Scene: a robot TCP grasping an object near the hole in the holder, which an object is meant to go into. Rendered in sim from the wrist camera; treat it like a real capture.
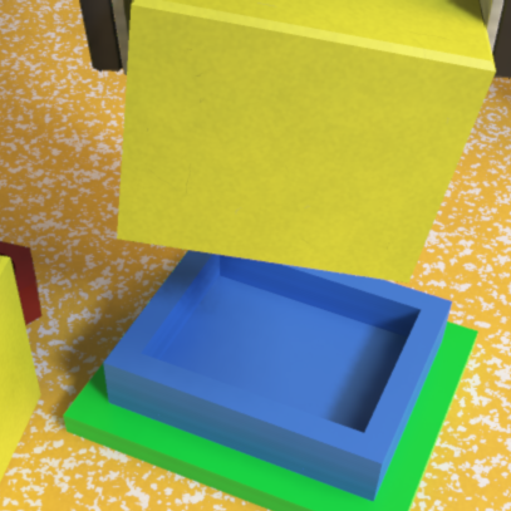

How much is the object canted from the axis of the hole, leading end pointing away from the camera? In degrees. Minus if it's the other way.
2
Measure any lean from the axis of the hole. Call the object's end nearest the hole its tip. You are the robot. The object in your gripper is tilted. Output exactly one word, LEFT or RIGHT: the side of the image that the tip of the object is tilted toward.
LEFT
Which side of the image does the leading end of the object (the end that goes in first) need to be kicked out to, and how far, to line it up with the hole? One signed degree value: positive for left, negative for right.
-8°
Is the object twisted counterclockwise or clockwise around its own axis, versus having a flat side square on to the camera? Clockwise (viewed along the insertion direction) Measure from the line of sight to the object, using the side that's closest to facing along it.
counterclockwise
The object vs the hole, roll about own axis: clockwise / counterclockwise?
counterclockwise
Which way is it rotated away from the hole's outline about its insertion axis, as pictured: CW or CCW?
CCW
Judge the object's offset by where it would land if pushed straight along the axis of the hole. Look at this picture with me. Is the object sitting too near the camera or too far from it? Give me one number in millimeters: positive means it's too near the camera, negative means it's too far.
+4.9 mm
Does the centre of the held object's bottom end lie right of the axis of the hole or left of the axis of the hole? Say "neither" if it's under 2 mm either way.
left
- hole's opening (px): [285, 330]
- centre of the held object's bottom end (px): [268, 191]
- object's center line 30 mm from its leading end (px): [307, 17]
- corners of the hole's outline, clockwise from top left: [219, 244], [421, 309], [364, 433], [140, 353]
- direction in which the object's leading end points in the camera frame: [-0.18, 0.62, 0.77]
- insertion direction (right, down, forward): [-0.05, 0.66, 0.75]
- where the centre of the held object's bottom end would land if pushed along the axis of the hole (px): [260, 347]
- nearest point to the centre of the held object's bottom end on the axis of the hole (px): [298, 174]
